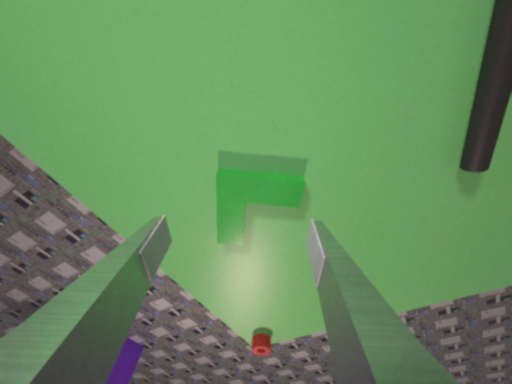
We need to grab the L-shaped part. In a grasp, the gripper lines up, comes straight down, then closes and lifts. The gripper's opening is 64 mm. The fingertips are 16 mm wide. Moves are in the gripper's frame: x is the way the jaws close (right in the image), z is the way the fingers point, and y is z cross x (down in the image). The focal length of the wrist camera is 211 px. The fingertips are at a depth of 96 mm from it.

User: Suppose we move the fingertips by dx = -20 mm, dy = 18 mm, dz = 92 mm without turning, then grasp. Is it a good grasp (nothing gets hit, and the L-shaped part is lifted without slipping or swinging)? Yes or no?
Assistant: No
